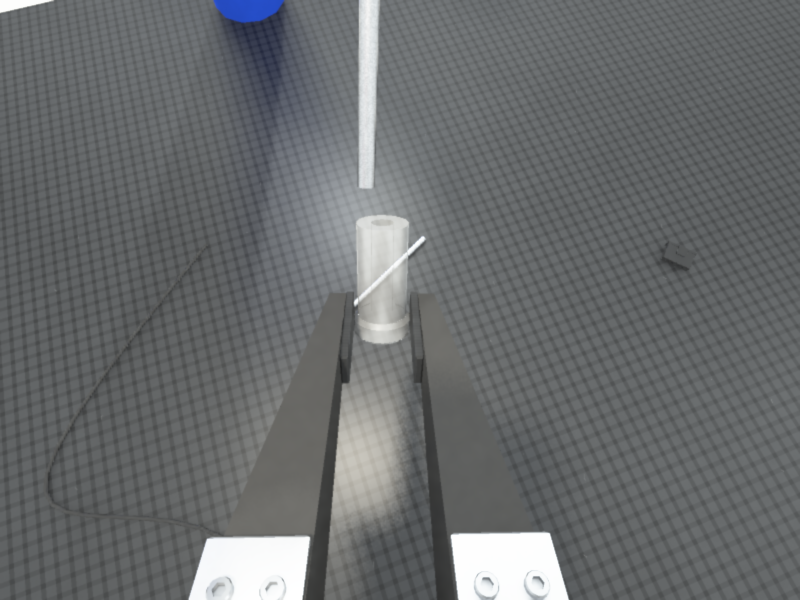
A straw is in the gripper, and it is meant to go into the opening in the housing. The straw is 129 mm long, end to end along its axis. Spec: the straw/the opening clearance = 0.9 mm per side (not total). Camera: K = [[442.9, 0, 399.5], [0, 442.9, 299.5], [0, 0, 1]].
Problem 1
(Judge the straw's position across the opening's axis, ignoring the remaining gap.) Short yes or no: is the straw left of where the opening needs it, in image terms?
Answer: Yes

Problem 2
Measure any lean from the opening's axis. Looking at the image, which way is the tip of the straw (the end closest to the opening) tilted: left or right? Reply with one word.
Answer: left

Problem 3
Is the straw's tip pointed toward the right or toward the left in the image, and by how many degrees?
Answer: Toward the left, 1.8°

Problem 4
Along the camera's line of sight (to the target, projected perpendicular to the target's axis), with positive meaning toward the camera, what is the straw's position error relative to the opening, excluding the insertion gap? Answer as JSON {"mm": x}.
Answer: {"mm": -3}
